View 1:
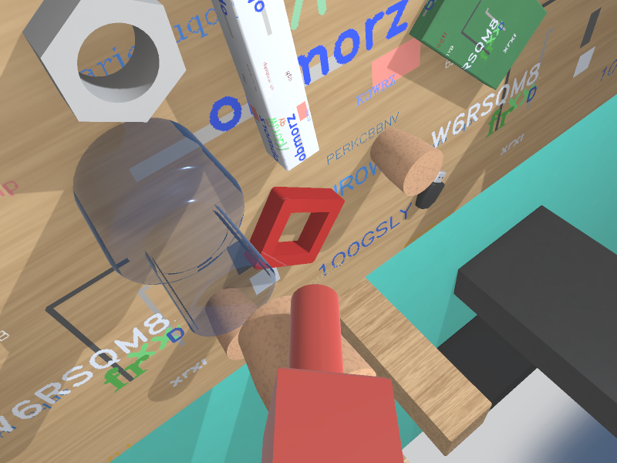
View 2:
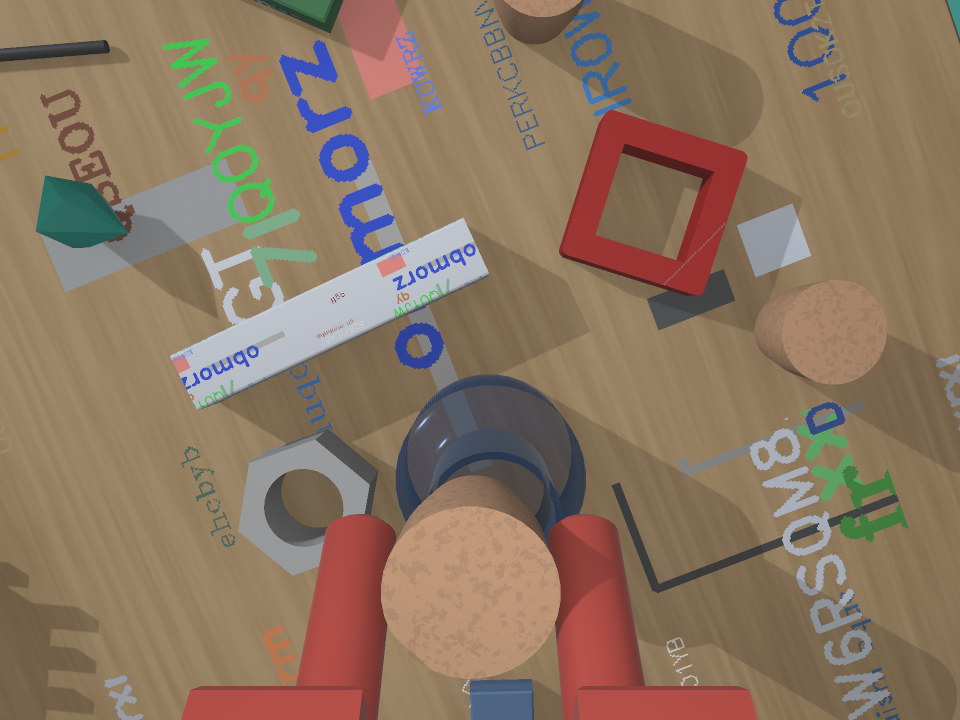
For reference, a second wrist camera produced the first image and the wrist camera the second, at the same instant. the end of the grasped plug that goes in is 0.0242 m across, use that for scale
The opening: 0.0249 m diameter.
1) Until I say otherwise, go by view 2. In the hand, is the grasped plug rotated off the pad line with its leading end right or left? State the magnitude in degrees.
1° right

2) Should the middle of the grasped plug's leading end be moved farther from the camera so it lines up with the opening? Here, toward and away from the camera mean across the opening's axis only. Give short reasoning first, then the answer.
View 2: leading end at [474, 528], opening at [493, 520]
View 1: leading end at [271, 323], opening at [233, 300]
Let g be the gap along the axis, d the offset away from view 2's camera, and s the offset to the right in view 2
s ≈ -3.7 mm
In view 2 it looks 1.1 mm out along the axis: 0.28 g + 0.96 d + 0.04 s = 1.1
In view 1 it looks 10.8 mm out along the axis: 0.83 g - 0.23 d + 0.5 s = 10.8
Solving: g = 14.4 mm, d = -2.9 mm
Answer: Yes

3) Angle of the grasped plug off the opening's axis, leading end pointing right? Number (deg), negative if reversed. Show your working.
Leading end at [474, 528]
20 mm back along its center line: [471, 573]
If it were straight, that would be at [473, 568]
The difference has a component of 1.4 px left
At about 6.58 px/mm, that's 1.4 / 6.58 = 0.2 mm
Its rear end leans asin(0.2 / 20) = 1° that way, so its leading end points right
Answer: 1

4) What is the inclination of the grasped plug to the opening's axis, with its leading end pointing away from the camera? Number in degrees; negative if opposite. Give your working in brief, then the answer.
Leading end at [474, 528]
20 mm back along its center line: [471, 573]
If it were straight, that would be at [473, 568]
The difference has a component of 5.5 px farther from the camera
At about 6.42 px/mm, that's 5.5 / 6.42 = 0.9 mm
Its rear end leans asin(0.9 / 20) = 3° that way, so its leading end points closer to the camera
Answer: -3
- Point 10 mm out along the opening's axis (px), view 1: [252, 325]
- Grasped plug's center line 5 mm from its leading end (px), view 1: [281, 337]
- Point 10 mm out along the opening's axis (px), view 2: [494, 536]
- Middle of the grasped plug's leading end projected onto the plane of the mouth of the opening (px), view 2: [474, 506]
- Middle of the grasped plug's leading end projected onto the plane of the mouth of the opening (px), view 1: [243, 287]
